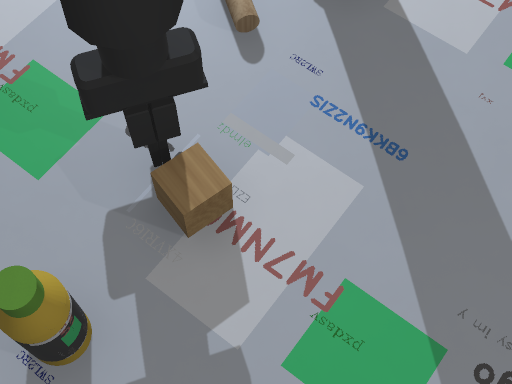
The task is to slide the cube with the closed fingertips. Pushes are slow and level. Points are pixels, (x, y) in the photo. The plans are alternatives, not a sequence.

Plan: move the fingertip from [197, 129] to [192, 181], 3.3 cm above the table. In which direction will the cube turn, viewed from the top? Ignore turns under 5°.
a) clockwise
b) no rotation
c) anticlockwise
a

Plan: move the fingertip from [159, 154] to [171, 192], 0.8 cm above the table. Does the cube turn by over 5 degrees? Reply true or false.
true

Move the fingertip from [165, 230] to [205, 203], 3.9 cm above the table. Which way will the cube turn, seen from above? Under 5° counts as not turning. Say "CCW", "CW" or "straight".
CCW

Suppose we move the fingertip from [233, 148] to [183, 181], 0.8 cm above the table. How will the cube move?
It slides, and turns counterclockwise by about 40° (seen from above).

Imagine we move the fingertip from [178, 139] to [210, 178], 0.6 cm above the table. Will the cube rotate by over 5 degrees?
Yes

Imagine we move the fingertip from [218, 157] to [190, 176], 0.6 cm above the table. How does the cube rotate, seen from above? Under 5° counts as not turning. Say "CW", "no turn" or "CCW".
CCW
